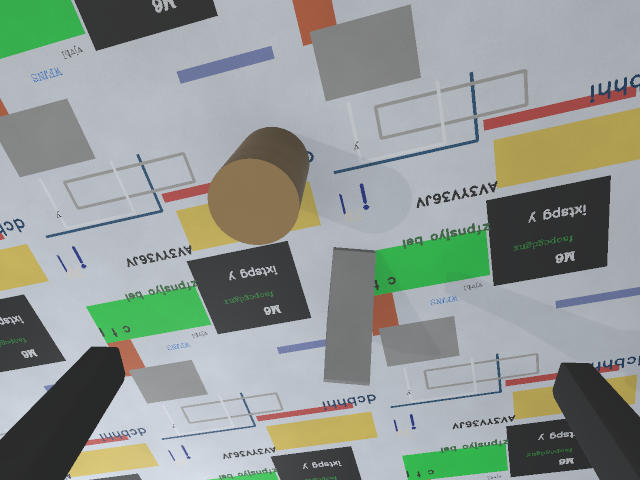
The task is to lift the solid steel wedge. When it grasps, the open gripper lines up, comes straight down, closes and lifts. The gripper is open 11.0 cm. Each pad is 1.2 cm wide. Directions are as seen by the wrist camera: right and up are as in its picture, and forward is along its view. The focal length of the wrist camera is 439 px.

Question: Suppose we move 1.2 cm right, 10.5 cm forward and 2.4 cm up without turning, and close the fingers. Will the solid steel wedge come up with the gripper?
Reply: No
